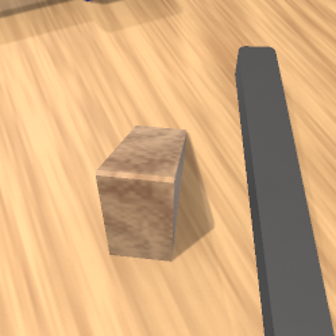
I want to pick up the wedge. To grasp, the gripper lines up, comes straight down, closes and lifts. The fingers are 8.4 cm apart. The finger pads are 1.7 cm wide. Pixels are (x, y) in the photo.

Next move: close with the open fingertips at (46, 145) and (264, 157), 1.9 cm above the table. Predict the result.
It's held firmly, and lifts cleanly.
